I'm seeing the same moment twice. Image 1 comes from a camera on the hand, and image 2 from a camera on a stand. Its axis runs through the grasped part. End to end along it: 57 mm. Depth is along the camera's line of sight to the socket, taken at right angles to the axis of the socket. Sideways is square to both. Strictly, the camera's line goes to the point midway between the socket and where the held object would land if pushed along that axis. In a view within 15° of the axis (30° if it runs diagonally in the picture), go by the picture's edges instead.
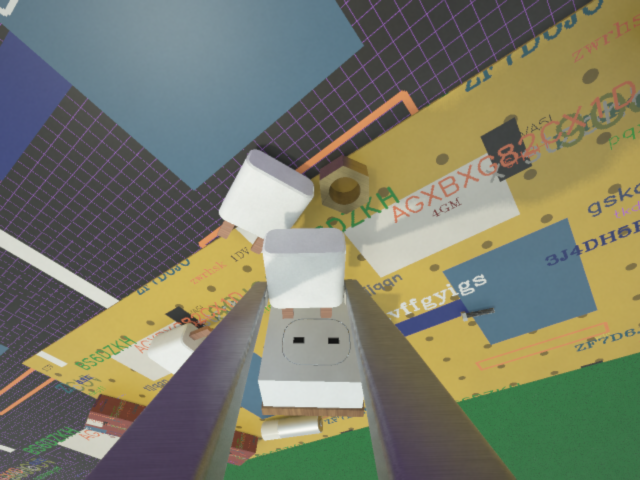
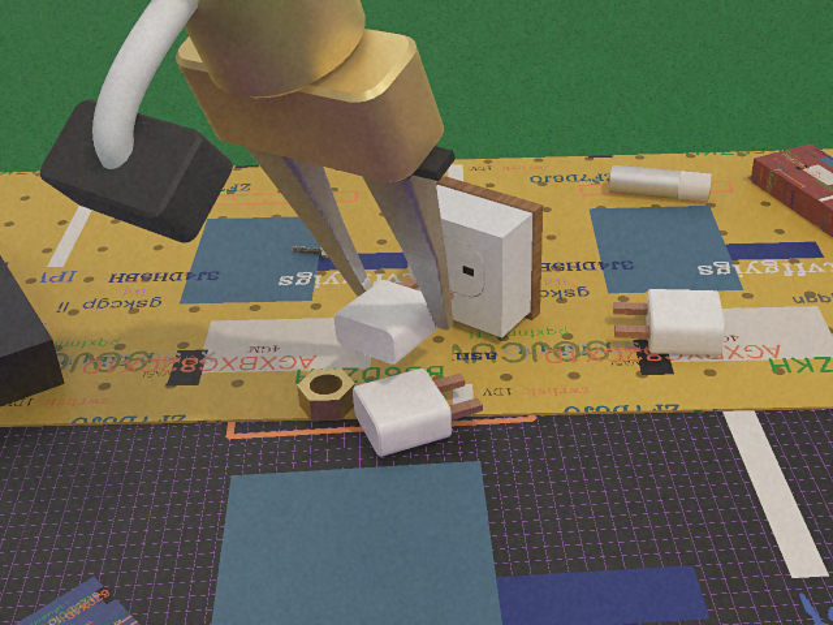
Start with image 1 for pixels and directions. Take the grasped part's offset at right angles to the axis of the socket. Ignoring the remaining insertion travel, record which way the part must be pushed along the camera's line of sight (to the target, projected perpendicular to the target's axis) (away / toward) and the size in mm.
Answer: Away, 1 mm
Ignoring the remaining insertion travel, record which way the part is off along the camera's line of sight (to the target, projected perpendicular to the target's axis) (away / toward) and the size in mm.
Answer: Toward, 1 mm
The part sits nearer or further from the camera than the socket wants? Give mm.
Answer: Nearer, 1 mm.
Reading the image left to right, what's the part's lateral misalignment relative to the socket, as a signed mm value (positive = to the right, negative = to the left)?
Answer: -5 mm
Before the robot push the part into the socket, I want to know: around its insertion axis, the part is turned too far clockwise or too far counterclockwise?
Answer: Too far counterclockwise
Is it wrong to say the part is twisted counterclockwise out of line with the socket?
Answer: No
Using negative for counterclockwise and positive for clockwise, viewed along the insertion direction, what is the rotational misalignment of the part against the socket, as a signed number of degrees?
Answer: -2.8°
